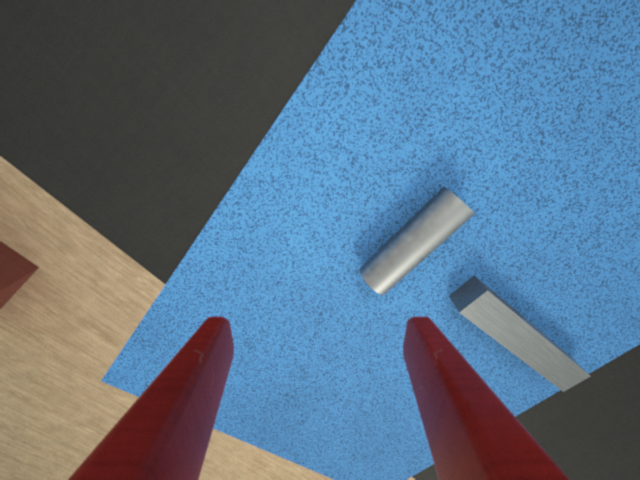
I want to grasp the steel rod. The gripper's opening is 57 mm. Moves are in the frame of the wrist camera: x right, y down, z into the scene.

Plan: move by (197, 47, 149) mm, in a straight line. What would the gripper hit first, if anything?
The solid steel bar

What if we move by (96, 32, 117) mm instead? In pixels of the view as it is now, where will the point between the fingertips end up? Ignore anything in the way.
(450, 326)
